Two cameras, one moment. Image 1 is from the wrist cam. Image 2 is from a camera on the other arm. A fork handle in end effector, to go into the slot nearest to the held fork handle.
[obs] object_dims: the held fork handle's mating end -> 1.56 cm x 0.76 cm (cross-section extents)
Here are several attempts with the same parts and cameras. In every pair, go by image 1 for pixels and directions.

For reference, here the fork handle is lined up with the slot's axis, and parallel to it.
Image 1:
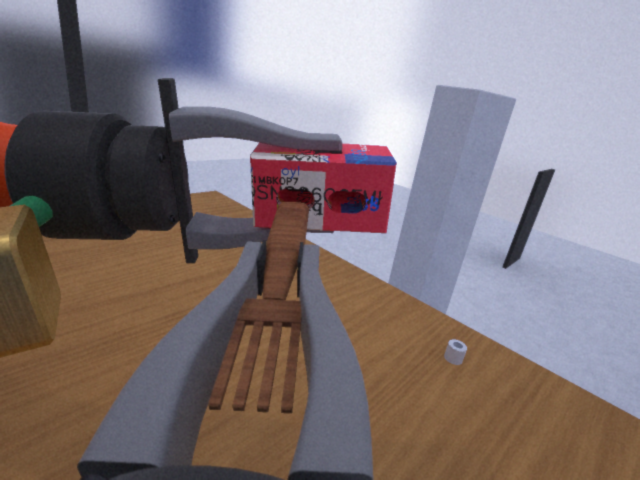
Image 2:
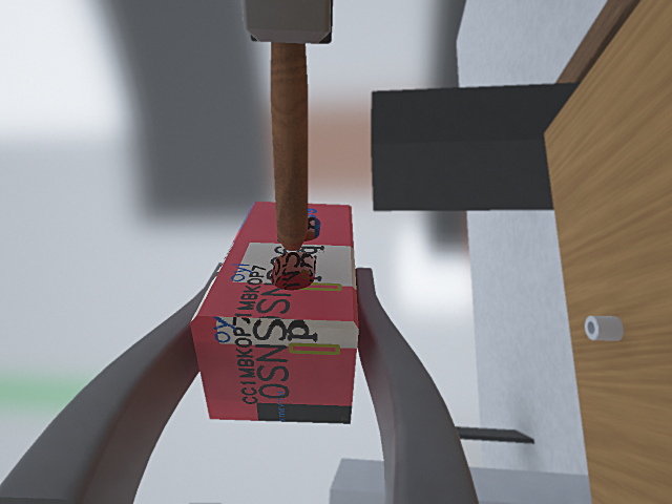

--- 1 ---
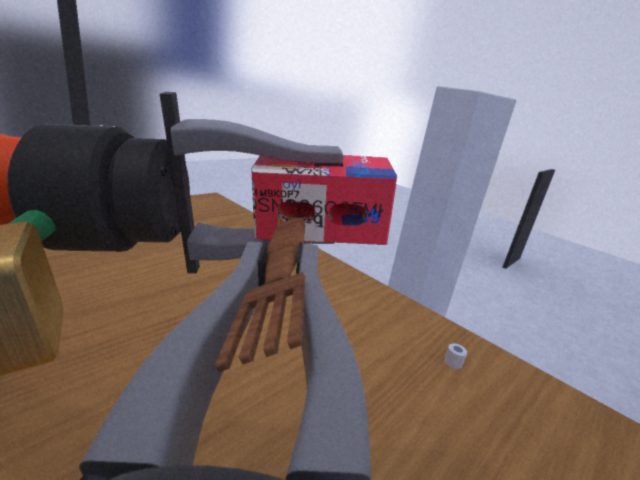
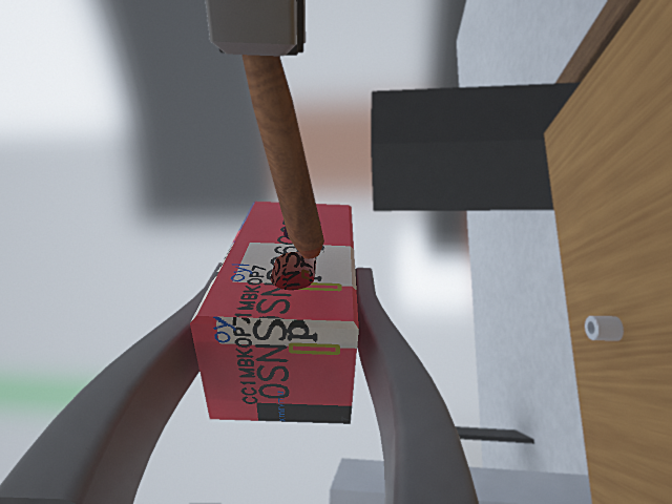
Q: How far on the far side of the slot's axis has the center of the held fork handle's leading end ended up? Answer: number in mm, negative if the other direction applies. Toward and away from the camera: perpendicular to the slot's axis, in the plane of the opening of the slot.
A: 5
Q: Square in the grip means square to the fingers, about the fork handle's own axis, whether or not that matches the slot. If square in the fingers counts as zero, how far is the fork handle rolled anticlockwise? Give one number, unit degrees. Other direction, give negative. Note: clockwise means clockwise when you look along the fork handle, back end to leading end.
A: 22
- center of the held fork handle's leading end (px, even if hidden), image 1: (290, 225)
